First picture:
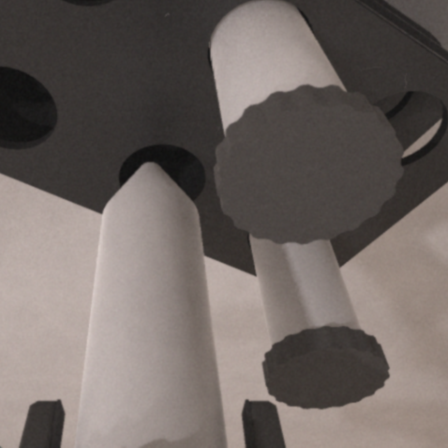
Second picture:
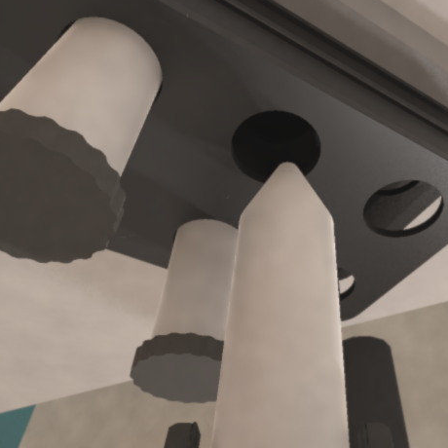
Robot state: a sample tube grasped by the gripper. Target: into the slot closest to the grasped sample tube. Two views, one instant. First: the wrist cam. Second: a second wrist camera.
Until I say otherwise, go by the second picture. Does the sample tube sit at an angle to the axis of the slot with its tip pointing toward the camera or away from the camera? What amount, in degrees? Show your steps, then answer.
Tip at (287, 170)
50 mm back along its center line: (284, 306)
If it were straight, that would be at (288, 299)
The difference has a component of 7.0 px away from the camera
At about 2.35 px/mm, that's 7.0 / 2.35 = 3.0 mm
Its tail end leans asin(3.0 / 50) = 3° that way, so its tip points toward the camera
=> toward, 3 deg

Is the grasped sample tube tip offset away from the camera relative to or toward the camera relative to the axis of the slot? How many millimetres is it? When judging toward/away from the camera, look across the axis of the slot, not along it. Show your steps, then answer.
The second picture: tip at (287, 170), slot at (275, 150)
The first picture: tip at (150, 170), slot at (162, 179)
Let g be the gap along the axis, d the offset away from the second picture's camera, and s the offset to the right in the second picture
s ≈ 3.9 mm
In the second picture it looks 6.3 mm out along the axis: 0.58 g + 0.81 d - 0.02 s = 6.3
In the first picture it looks -2.7 mm out along the axis: 0.65 g - 0.76 d - 0.02 s = -2.7
Solving: g = 2.8 mm, d = 5.9 mm
=> away, 5.9 mm
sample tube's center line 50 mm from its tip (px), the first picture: (150, 296)
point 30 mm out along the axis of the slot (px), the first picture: (162, 248)
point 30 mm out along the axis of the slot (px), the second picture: (274, 215)
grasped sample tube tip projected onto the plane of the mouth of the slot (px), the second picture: (287, 164)
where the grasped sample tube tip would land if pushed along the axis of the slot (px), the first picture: (150, 165)

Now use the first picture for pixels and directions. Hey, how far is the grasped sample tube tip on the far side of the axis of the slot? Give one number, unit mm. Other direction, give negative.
-5.9

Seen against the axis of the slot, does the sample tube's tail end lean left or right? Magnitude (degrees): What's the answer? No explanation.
right, 1 deg
